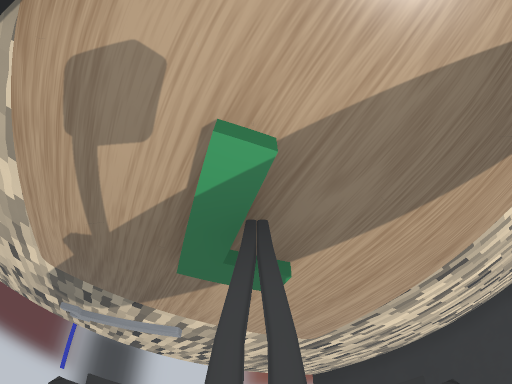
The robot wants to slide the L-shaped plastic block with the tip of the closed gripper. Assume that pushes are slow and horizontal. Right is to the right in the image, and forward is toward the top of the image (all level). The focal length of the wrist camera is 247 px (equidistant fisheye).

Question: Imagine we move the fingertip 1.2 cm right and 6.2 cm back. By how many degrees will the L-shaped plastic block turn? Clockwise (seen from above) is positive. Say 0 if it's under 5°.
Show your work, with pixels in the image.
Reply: The push goes from [256, 227] to [273, 284].
In the image, it goes mostly down.
The center of mass is at [227, 240].
The push's line passes right of the center of mass.
Pushing down, right of the center of mass, turns it clockwise.
Answer: 20
